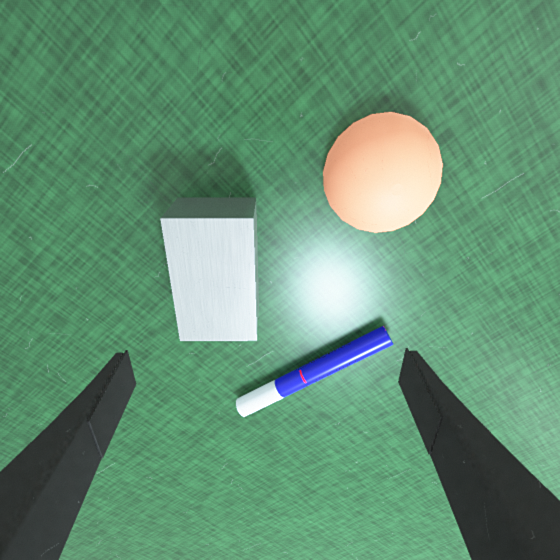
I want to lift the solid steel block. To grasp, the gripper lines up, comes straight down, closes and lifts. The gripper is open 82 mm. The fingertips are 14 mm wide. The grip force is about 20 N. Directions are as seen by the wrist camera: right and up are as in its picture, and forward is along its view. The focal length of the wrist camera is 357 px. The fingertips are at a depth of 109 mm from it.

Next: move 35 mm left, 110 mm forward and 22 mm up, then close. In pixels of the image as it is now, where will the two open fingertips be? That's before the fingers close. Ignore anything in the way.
[149, 287] and [283, 287]

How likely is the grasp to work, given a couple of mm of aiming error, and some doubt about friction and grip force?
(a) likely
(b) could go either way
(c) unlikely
b

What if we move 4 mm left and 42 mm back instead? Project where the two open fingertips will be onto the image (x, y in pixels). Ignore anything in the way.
[20, 422] and [457, 417]

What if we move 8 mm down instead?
[132, 394] and [401, 392]
